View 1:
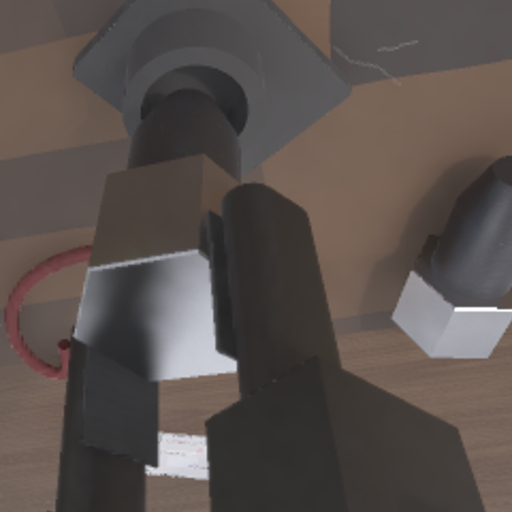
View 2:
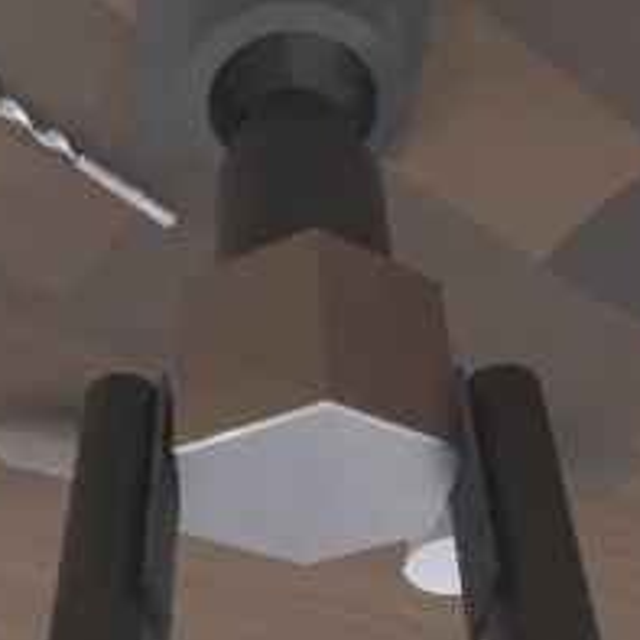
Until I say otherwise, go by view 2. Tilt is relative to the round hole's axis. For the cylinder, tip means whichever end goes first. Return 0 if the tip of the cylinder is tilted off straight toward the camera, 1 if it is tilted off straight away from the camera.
0
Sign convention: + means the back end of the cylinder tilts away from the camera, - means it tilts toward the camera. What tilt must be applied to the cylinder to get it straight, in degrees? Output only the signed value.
-3
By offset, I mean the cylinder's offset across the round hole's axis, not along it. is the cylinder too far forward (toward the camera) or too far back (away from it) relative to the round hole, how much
too far back, 2 mm
